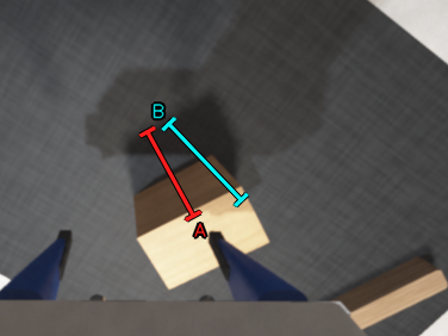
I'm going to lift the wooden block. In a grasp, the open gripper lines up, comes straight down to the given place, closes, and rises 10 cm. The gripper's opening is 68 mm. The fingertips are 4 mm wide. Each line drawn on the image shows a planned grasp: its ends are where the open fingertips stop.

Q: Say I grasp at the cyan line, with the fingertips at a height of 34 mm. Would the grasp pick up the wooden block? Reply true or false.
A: false
